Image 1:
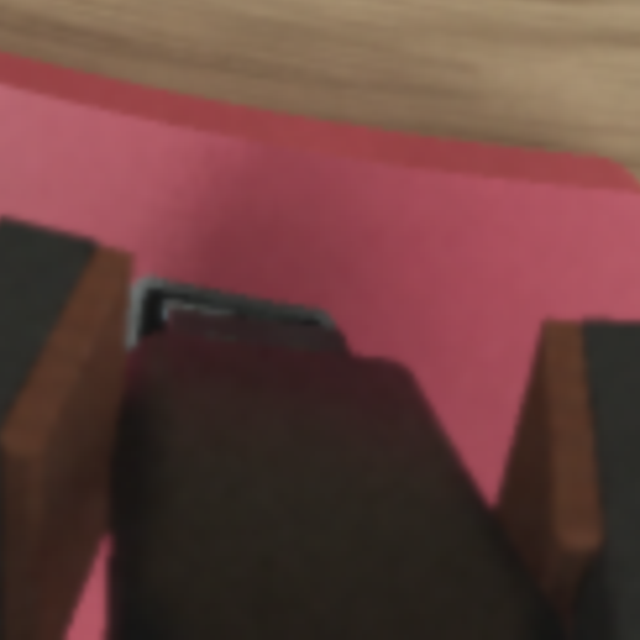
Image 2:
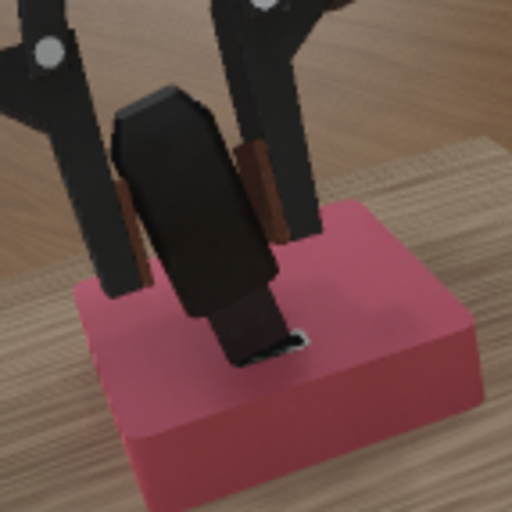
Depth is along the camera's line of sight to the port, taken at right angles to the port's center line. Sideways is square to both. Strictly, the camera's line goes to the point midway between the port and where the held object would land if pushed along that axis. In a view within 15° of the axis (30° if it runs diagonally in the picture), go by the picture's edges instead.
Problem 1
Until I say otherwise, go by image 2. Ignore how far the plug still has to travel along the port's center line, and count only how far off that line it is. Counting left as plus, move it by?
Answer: -1.7 mm

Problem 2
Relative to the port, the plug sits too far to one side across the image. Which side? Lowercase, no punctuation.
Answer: left

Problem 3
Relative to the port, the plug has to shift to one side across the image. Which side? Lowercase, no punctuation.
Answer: right

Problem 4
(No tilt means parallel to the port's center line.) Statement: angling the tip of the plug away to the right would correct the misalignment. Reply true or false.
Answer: false

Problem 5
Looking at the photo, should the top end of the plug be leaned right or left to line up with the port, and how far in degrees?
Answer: Right, 11.2°
